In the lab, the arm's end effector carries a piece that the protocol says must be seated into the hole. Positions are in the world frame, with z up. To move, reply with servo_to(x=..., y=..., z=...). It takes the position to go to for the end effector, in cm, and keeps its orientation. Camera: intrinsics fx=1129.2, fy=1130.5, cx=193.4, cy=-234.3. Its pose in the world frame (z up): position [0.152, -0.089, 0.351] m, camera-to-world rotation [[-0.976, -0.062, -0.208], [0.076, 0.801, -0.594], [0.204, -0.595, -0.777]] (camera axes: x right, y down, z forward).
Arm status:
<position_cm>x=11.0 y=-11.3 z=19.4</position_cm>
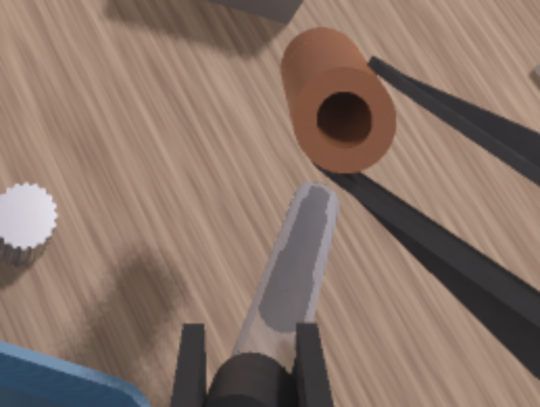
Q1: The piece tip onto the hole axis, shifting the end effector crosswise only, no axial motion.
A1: servo_to(x=10.2, y=-12.0, z=20.1)
